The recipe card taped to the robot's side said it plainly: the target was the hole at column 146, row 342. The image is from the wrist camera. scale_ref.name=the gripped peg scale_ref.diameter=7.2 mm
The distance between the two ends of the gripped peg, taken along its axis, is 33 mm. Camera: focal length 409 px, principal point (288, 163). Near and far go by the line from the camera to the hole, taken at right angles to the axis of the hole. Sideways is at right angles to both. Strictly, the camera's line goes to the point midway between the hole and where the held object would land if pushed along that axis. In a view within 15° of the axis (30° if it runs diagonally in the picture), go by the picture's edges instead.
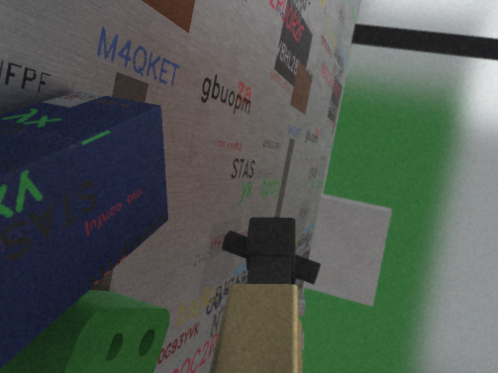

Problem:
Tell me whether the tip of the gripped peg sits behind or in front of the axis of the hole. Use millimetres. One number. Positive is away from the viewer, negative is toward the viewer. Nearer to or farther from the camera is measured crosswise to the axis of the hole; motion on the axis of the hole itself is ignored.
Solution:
+19

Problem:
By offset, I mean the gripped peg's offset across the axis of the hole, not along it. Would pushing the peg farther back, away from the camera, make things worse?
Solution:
Yes

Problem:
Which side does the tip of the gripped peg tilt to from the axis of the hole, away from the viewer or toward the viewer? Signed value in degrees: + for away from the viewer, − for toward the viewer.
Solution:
-4

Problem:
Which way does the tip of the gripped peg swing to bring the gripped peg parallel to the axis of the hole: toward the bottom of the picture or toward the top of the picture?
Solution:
down
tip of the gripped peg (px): (226, 240)
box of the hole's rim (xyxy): [138, 328, 154, 356]
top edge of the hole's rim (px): (152, 328)
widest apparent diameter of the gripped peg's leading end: 21 px
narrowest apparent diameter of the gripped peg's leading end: 6 px
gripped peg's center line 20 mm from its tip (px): (280, 260)
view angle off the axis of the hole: 64°
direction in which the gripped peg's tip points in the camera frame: [-0.93, -0.30, 0.22]
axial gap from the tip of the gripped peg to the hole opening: 6 mm
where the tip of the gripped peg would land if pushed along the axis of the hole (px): (211, 236)
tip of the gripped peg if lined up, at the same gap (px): (165, 348)
